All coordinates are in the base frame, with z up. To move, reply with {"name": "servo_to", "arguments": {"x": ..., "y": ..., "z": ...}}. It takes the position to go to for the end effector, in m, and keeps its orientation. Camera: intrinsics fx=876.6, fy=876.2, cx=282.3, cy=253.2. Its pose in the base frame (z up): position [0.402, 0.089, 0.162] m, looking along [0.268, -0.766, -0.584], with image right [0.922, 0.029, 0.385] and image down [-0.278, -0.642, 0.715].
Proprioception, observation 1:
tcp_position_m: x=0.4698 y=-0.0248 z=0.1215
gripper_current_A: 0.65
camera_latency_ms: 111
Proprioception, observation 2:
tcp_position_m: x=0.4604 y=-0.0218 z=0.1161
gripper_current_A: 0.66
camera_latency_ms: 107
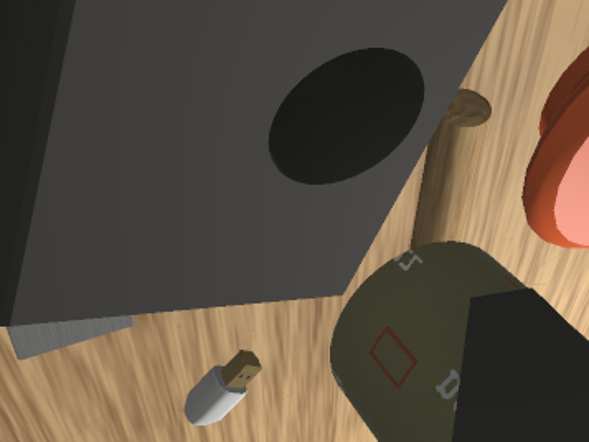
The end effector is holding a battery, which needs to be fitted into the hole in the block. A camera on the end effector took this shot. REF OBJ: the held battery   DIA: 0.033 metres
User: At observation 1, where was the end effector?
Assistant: x=0.4698 y=-0.0248 z=0.1215

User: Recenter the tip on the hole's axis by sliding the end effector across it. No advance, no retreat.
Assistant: {"name": "servo_to", "arguments": {"x": 0.4704, "y": -0.0202, "z": 0.1161}}
